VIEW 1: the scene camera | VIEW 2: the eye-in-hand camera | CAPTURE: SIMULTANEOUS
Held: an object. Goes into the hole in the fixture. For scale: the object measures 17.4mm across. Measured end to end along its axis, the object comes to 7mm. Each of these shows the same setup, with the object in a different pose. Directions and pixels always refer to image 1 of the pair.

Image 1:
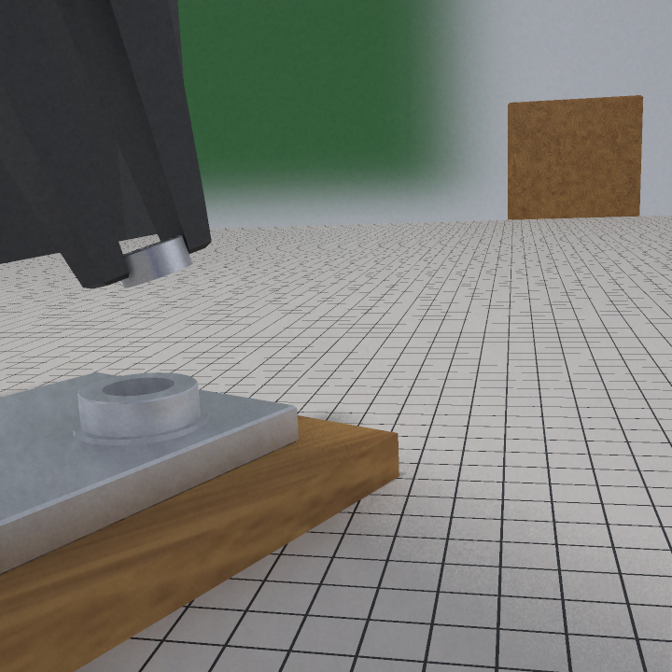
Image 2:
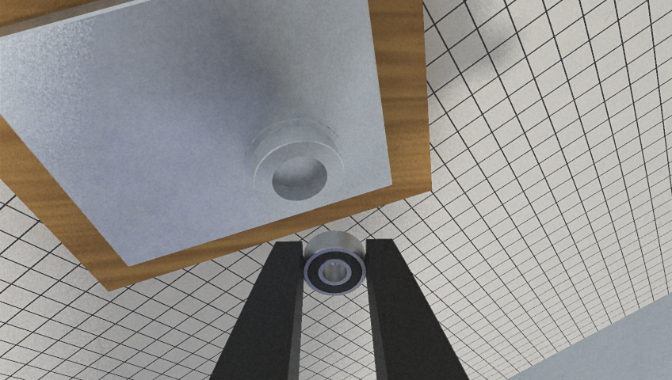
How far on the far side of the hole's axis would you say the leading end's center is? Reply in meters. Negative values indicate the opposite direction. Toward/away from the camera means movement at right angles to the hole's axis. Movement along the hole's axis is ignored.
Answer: -0.0036
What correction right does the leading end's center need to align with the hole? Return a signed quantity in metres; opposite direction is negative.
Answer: -0.0072
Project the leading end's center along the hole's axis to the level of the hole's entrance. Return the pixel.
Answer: (168,386)

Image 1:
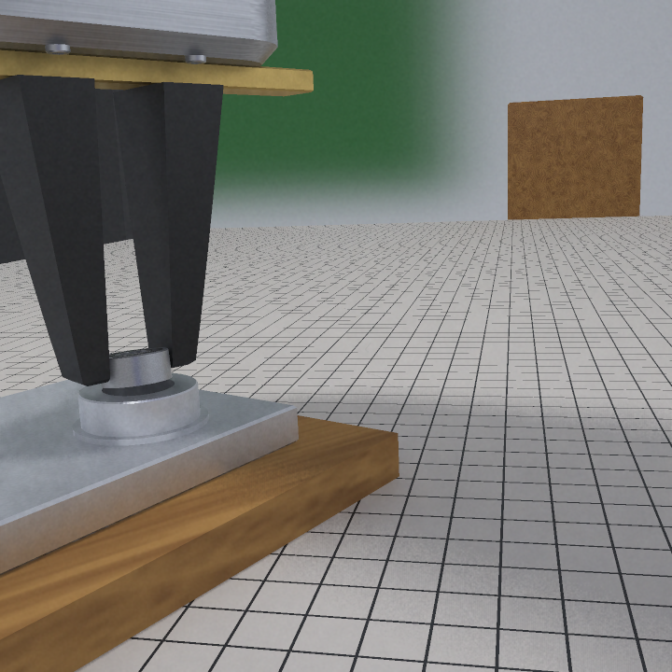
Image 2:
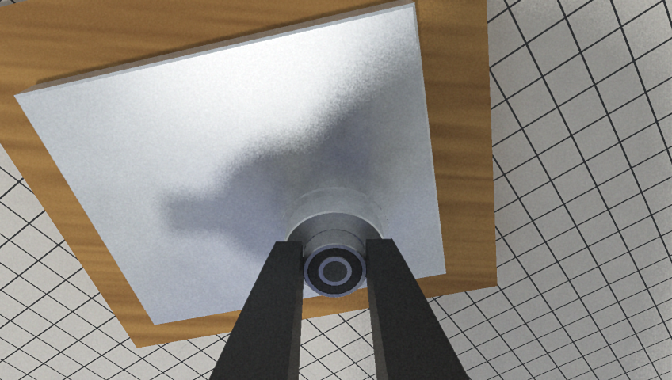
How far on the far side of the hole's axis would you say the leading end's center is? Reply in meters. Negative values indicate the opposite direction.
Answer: 0.0001
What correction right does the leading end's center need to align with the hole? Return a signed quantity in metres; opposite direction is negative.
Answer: 0.0002
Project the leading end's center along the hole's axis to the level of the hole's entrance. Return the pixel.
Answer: (137,386)

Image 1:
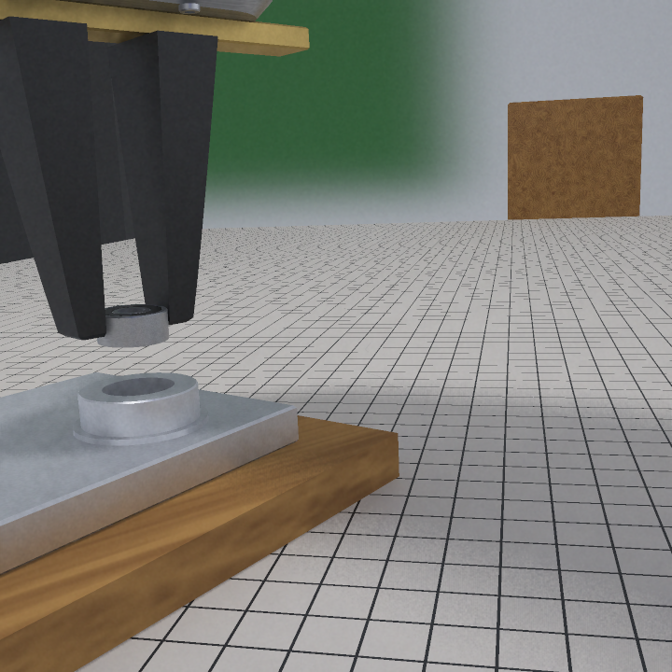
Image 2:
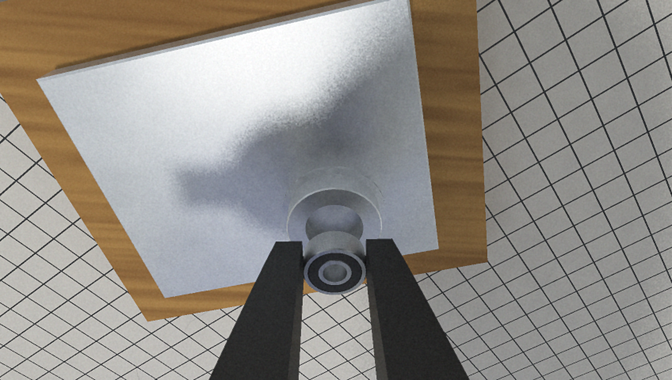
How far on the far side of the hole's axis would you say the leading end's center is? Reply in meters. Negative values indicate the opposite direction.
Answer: -0.0002
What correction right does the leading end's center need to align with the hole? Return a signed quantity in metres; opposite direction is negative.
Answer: 0.0001
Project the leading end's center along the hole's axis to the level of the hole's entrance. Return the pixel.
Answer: (138,386)
